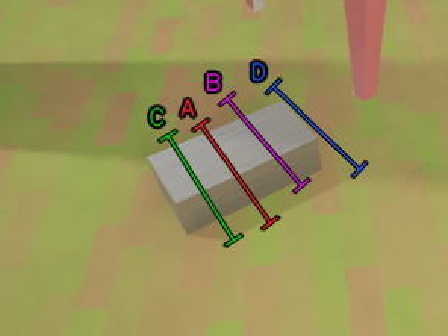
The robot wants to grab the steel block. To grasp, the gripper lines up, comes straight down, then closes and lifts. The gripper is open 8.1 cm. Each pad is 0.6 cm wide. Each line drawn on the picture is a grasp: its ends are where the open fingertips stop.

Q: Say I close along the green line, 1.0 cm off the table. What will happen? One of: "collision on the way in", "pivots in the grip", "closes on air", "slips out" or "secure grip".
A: secure grip
